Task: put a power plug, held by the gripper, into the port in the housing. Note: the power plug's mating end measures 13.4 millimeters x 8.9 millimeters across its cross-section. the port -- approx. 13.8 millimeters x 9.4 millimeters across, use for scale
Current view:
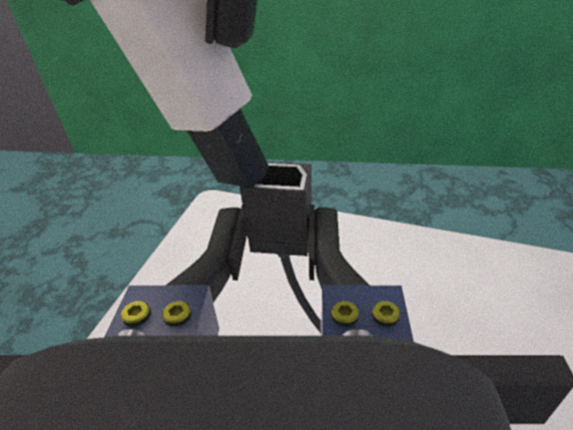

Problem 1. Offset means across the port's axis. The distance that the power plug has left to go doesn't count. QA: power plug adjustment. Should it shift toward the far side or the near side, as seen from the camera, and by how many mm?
Far side, 2 mm
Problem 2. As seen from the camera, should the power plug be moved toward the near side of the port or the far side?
far
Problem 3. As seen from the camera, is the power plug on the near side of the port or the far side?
near
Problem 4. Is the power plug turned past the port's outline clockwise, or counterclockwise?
clockwise
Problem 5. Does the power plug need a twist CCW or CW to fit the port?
It needs a 30° twist CCW.
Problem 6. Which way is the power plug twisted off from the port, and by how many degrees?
Clockwise, 30°
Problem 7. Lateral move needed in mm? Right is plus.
8 mm
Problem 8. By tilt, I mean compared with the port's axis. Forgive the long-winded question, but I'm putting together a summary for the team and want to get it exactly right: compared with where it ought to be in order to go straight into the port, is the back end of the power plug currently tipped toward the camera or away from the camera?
Away
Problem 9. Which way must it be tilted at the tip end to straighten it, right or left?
left
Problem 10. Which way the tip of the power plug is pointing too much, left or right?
It points too much to the right.
